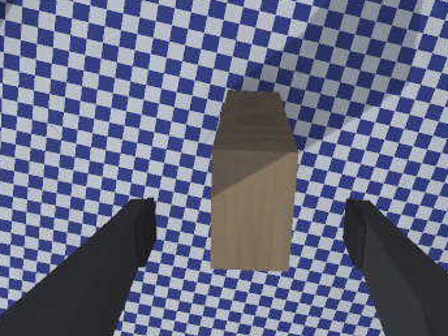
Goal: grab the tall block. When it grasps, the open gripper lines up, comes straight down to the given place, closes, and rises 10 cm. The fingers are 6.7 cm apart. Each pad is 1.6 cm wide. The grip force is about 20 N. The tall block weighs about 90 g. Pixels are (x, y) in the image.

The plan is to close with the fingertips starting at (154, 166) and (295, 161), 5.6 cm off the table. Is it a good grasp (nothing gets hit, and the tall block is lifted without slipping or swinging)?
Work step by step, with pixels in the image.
Way in: clear.
The fingers overlap it by 4.9 cm from their tips.
Width at the pads: 3.3 cm
Once gripped, the pads press on it head-on.
Weight: about 90 g
Center of mass: (251, 162), 0.1 cm horizontally from the middle of where it's gripped
The pads can hold that.
Answer: Yes.
